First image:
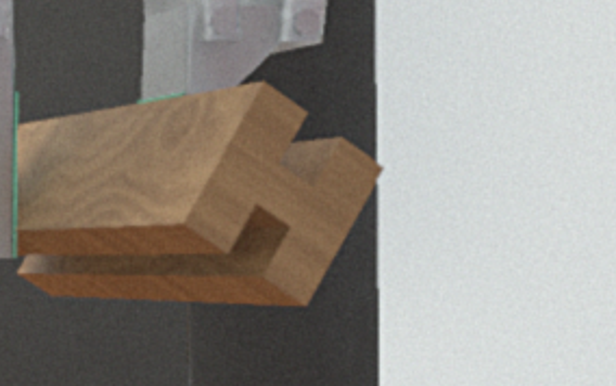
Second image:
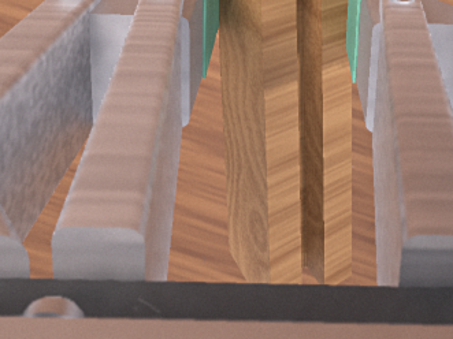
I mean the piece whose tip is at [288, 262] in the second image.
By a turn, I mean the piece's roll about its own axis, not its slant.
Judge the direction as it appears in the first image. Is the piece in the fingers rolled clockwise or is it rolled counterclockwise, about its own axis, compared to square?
clockwise
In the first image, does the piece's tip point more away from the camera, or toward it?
toward
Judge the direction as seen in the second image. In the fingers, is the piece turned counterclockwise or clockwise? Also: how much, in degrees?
31.1° counterclockwise
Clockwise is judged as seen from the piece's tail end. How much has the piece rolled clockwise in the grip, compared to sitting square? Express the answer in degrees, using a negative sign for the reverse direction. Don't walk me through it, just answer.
-31.1
